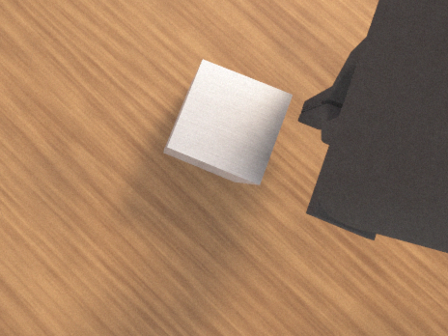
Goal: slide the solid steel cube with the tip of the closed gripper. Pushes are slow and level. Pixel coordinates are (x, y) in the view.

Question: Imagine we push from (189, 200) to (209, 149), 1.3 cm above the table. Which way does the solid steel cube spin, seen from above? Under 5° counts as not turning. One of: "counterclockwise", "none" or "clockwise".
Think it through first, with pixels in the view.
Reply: In the view, it goes mostly up.
The center of mass is at (220, 126). Projected to the push's height, it's at (216, 129).
The push's line passes through the center of mass.
Pushing up, through the center of mass, slides it with almost no turn.
Answer: none
